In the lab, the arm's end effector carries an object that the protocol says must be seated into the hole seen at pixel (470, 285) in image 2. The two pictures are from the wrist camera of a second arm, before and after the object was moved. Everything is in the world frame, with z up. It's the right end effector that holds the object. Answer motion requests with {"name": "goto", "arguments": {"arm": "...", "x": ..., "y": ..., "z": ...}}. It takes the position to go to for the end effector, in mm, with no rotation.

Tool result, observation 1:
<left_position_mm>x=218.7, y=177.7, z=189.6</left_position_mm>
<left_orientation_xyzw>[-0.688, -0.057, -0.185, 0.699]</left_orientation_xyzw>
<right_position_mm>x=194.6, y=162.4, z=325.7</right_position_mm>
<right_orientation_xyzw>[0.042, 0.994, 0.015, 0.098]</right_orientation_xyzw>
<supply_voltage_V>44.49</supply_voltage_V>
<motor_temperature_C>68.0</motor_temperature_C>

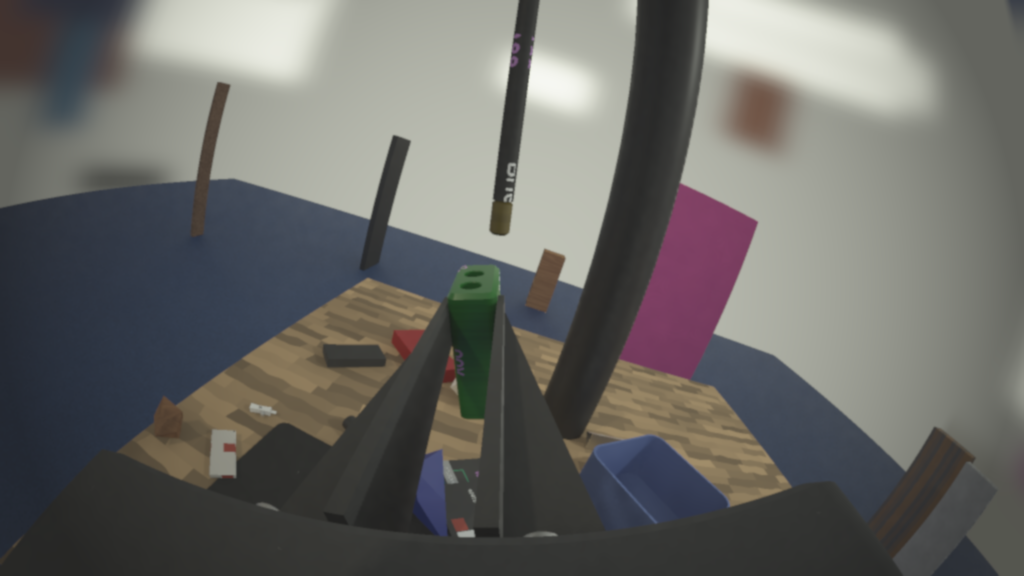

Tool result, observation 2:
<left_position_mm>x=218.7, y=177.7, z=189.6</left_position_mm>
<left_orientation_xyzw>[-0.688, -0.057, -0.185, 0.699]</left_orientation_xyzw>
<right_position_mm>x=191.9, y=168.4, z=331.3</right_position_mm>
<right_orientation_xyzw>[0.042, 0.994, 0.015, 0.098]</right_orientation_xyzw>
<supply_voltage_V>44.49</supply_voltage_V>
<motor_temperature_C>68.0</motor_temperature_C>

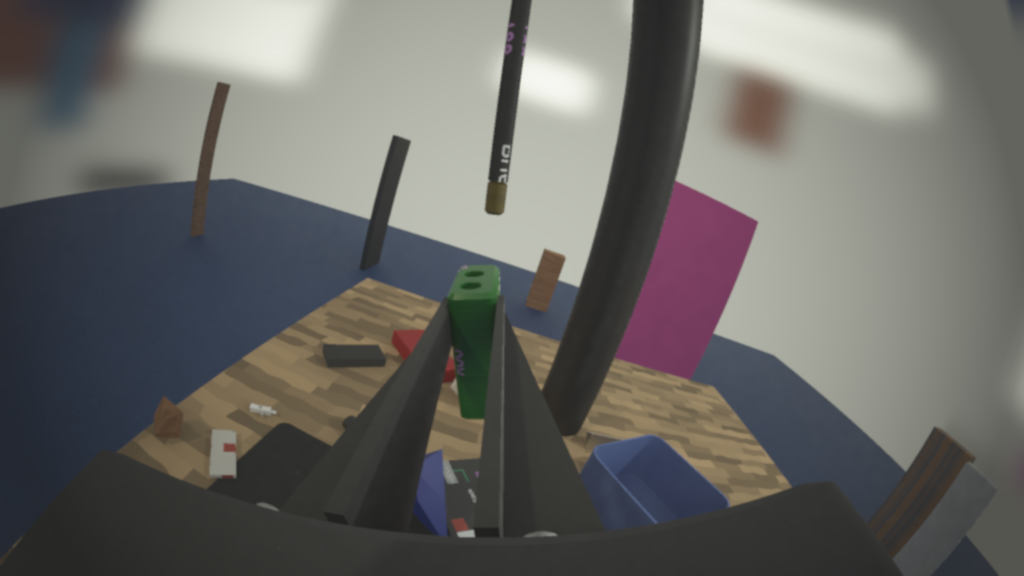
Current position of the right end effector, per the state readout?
x=191.9, y=168.4, z=331.3
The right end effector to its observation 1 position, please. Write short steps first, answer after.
Now at x=191.9, y=168.4, z=331.3
Move by x=2.7, y=-6.0, z=-5.6
x: 191.9 + 2.7 = 194.6
y: 168.4 - 6.0 = 162.4
z: 331.3 - 5.6 = 325.7
So: {"name": "goto", "arguments": {"arm": "right", "x": 194.6, "y": 162.4, "z": 325.7}}
